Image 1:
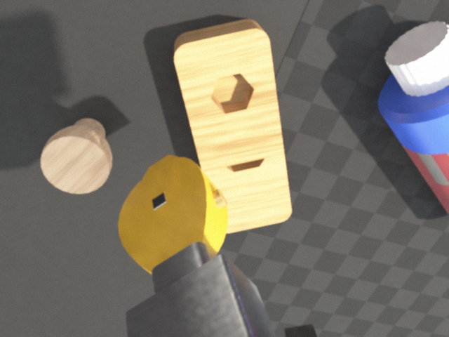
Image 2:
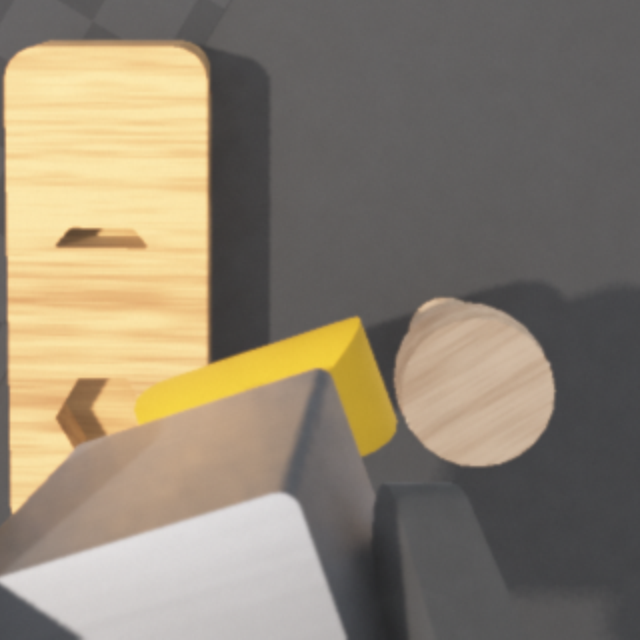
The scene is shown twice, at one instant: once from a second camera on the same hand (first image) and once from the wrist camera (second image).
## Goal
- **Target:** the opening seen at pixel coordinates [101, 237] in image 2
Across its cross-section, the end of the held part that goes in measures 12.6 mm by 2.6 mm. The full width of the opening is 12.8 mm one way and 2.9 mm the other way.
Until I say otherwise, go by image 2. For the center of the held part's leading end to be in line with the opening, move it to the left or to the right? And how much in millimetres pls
Left, 27.3 mm
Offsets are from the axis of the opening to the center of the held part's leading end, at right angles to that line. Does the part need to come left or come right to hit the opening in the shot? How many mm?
Left, 27.3 mm
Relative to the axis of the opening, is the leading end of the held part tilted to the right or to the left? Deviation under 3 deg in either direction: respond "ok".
Right
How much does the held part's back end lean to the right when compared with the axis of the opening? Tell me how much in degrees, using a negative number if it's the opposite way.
-9
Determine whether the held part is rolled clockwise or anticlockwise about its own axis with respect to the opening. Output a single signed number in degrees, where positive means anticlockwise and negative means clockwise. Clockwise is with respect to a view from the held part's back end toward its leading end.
21
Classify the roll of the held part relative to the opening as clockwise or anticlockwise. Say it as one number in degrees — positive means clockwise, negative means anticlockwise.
-21
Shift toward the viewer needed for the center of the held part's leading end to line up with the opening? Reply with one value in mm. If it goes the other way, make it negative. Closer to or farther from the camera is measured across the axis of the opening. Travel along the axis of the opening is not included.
8.5
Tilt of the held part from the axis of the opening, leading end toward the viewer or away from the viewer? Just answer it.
Away
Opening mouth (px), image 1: [246, 166]
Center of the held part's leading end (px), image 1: [159, 162]
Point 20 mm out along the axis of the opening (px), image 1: [256, 200]
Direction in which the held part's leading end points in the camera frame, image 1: [-0.25, -0.57, 0.78]
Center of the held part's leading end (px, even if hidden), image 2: [288, 359]
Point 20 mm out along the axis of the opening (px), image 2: [78, 279]
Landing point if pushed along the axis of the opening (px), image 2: [285, 333]
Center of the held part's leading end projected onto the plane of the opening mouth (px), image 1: [160, 147]
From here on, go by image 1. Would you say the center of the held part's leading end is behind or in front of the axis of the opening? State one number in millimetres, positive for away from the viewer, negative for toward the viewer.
-10.5
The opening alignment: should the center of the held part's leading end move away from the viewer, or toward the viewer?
Away
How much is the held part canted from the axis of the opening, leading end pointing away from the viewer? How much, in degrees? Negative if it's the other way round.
-7
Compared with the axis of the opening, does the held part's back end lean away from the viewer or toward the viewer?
Away
